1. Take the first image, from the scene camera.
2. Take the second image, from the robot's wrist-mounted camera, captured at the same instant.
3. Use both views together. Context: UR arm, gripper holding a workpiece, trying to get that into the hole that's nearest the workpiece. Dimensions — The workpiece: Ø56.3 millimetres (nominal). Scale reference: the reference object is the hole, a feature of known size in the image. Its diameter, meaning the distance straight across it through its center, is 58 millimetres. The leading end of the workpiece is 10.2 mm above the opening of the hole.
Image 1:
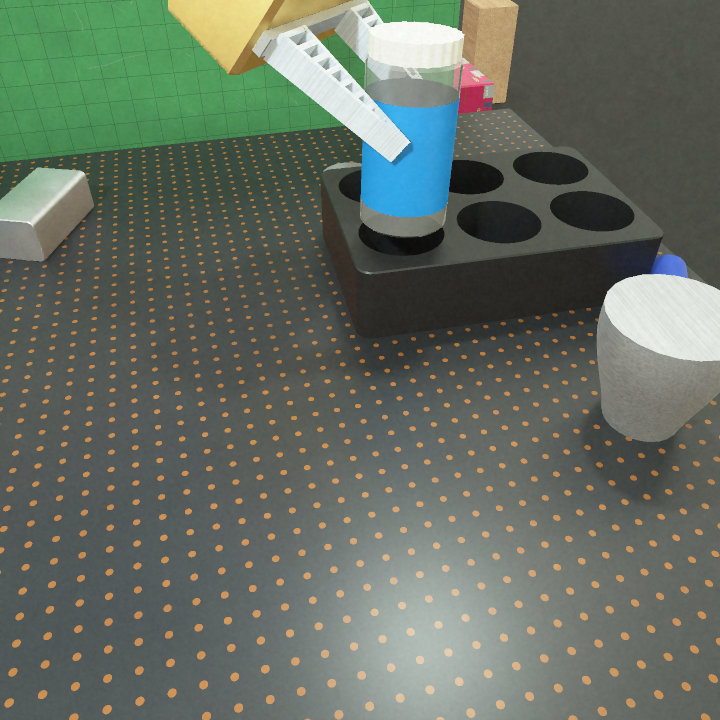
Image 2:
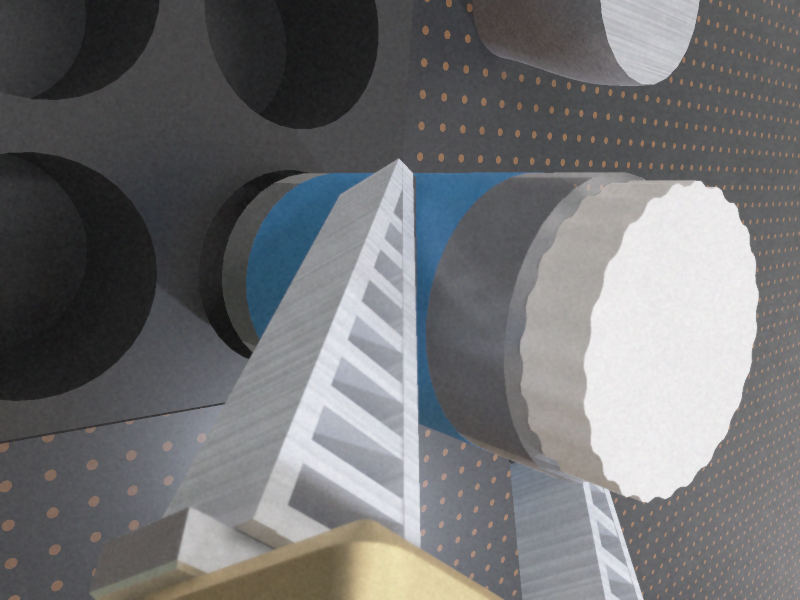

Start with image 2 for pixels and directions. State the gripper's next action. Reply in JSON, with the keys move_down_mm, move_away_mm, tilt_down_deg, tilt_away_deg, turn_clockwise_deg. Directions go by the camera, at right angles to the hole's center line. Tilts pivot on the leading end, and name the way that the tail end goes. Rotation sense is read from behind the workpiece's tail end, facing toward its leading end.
{"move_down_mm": 0.4, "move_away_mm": -0.2, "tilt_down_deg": 2, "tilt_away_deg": 3, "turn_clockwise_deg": 0}
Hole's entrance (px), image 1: (401, 232)
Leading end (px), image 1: (402, 219)
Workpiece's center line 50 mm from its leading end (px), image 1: (408, 145)
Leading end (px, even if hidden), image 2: (309, 273)
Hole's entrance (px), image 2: (289, 269)
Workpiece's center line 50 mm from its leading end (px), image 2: (425, 295)
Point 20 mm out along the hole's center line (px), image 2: (329, 279)
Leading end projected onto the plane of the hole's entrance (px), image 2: (289, 268)
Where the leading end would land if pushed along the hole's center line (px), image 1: (401, 232)
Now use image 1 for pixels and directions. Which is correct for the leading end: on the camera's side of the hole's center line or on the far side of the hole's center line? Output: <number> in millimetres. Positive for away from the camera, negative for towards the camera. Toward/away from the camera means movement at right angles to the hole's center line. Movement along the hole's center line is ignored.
-0.1
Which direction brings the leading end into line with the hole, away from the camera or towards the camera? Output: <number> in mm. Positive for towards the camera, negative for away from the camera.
-0.1
